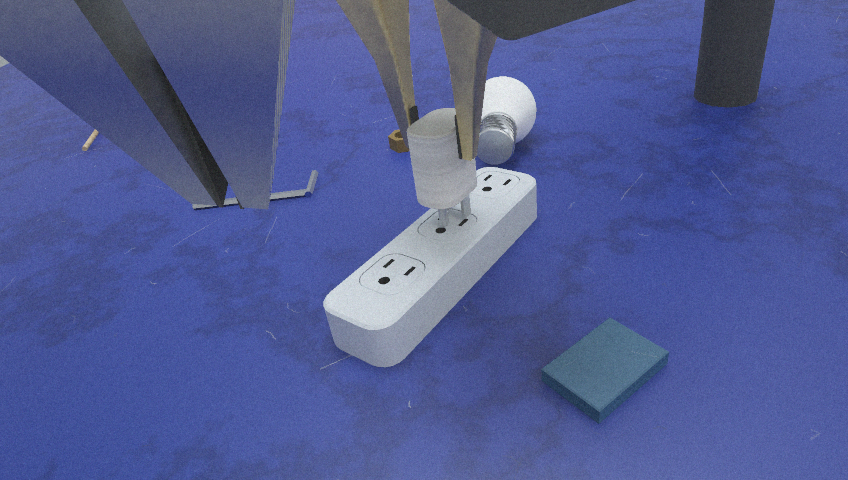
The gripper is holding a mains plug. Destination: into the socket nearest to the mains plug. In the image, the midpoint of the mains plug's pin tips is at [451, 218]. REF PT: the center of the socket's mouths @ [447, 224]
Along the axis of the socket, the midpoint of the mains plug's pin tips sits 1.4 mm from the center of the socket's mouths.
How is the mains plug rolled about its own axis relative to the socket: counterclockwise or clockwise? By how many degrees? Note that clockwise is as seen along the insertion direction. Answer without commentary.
1.5° counterclockwise
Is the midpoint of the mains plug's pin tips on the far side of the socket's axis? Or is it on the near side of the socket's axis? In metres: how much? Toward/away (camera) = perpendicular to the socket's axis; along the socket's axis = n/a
0.0026 m to the far side
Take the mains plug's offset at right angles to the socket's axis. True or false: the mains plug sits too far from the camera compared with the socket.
True
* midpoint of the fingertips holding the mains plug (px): [440, 153]
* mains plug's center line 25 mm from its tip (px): [445, 175]
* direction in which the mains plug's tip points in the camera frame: [0.12, 0.83, 0.55]
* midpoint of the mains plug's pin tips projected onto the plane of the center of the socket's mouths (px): [451, 221]
